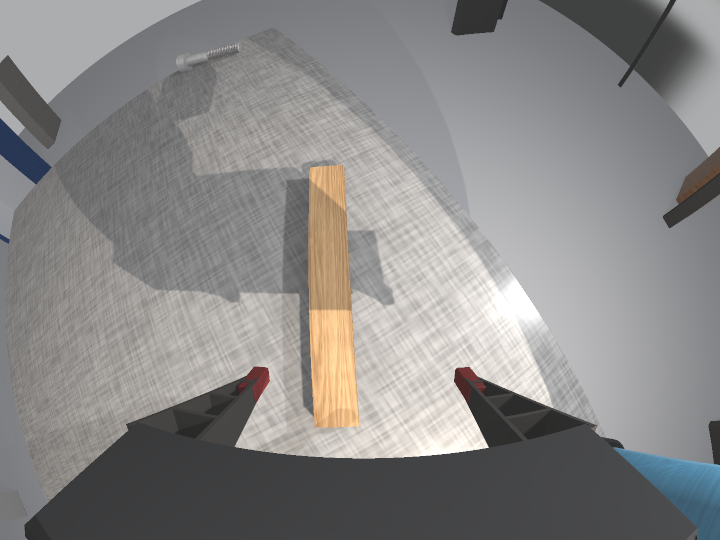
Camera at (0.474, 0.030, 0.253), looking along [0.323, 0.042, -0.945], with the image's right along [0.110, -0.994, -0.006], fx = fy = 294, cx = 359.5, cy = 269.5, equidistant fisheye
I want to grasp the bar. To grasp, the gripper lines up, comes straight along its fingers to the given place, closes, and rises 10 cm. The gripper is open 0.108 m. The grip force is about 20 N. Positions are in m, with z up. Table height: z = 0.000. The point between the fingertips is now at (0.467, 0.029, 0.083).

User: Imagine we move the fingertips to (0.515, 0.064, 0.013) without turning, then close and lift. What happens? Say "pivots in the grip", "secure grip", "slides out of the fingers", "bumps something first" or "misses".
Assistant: secure grip

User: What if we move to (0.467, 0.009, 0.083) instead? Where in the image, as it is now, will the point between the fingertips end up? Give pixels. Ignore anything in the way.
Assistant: (395, 381)

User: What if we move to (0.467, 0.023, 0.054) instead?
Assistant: (371, 377)

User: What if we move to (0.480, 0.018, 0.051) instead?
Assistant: (380, 360)

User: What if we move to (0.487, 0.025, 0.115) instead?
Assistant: (374, 340)
